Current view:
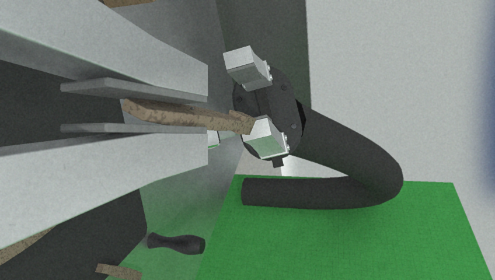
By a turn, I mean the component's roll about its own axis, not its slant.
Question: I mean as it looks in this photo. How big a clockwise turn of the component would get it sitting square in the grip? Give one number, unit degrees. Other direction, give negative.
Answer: -24
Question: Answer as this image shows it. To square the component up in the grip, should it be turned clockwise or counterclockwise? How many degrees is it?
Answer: counterclockwise, 24°
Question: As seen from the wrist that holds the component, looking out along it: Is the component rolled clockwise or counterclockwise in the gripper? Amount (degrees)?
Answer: clockwise, 24°
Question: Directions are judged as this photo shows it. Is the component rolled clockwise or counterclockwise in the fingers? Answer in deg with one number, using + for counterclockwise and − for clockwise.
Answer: -24
